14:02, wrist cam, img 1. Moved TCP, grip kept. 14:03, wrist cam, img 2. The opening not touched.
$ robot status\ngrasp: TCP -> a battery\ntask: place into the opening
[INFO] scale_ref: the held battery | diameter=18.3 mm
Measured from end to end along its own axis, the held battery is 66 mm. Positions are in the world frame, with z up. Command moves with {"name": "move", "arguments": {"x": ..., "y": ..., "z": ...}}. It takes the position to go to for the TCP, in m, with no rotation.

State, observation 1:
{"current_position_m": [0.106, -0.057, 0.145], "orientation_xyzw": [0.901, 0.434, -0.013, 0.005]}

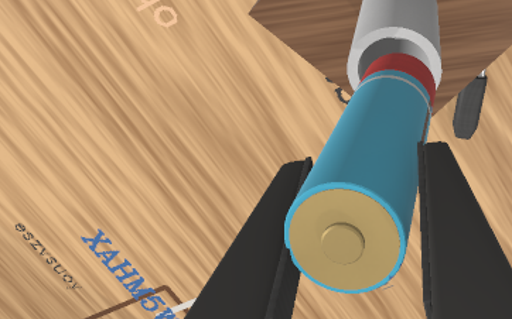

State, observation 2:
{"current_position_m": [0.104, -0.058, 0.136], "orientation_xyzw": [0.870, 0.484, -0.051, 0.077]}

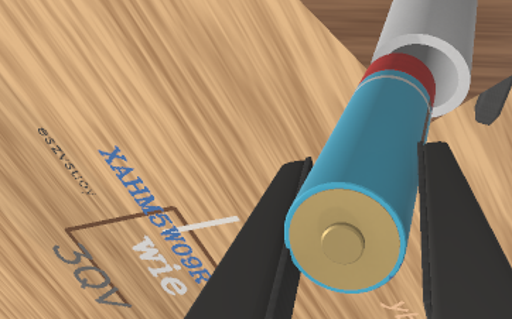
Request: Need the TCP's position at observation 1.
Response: [0.106, -0.057, 0.145]

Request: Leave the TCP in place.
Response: {"name": "move", "arguments": {"x": 0.104, "y": -0.058, "z": 0.136}}
